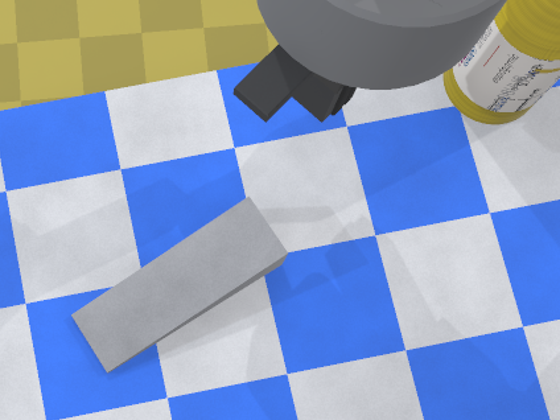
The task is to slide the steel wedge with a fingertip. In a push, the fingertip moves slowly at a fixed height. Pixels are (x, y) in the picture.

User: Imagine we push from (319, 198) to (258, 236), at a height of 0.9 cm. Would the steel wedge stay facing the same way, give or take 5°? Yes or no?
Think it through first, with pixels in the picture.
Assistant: In the picture, it goes mostly left.
The center of mass is at (199, 273).
The push's line passes through the center of mass.
Pushing left, through the center of mass, slides it with almost no turn.
Answer: Yes
